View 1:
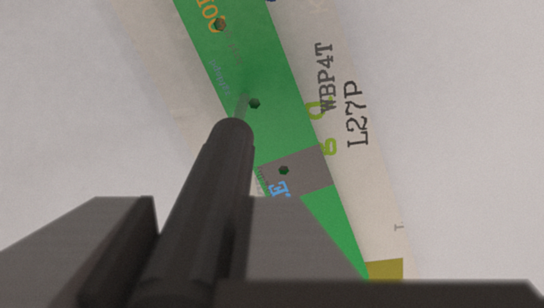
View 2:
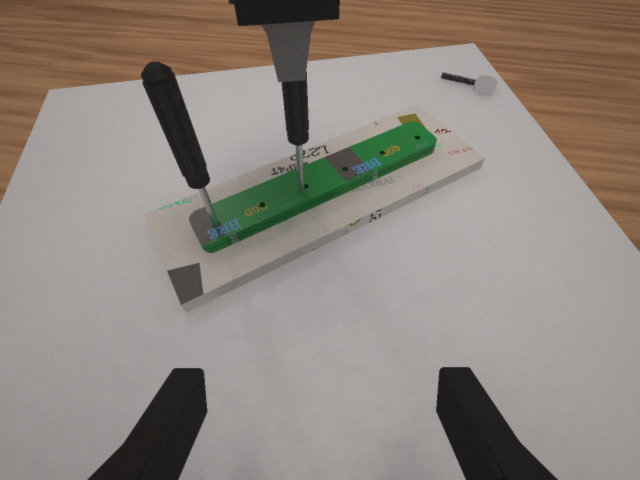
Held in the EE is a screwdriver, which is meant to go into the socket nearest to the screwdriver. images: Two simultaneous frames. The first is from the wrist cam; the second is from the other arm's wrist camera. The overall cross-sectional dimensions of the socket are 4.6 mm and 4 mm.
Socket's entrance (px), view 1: (254,103)
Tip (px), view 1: (244,97)
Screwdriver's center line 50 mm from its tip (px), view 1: (227,153)
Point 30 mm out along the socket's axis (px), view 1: (249,130)
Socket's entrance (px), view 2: (305,186)
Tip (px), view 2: (301,190)
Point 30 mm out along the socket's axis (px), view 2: (302,148)
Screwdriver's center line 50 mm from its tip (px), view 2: (297,122)
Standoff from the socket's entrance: 0.4 mm
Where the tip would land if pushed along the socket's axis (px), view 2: (302,190)
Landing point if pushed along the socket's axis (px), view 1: (244,97)
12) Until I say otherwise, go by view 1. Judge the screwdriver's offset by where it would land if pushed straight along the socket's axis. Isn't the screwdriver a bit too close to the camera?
Yes
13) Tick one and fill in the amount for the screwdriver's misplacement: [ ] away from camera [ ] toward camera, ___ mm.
Toward camera, 1.4 mm
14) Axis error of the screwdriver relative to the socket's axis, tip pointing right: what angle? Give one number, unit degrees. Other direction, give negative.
0.3
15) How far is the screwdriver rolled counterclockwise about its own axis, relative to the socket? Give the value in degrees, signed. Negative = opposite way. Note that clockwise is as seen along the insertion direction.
-2.4
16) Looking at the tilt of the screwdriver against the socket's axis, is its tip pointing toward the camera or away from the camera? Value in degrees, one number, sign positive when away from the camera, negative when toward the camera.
-0.8
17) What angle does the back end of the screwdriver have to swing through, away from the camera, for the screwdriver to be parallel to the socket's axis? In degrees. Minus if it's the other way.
-0.8
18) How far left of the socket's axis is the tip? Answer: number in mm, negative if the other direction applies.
4.0
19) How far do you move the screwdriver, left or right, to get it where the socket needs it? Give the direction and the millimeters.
4.0 mm right
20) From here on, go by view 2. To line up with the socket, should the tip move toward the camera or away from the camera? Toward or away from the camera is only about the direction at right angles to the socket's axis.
Away
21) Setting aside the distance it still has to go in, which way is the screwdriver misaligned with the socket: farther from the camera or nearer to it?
Nearer
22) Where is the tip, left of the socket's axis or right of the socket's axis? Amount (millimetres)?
Left, 2.1 mm
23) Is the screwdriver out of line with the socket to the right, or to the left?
left
